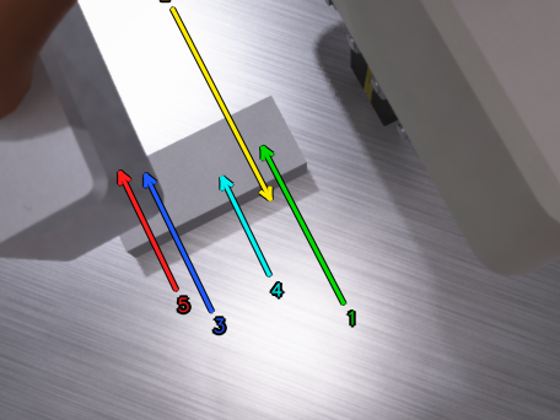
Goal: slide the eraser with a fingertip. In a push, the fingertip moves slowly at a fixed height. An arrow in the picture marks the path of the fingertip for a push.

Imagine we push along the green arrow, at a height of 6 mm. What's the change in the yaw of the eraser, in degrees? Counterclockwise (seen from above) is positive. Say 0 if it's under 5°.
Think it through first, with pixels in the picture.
The push goes from [343, 303] to [262, 147].
In the picture, it goes mostly up.
The center of mass is at [203, 177].
The push's line passes right of the center of mass.
Pushing up, right of the center of mass, turns it counterclockwise.
Answer: 40
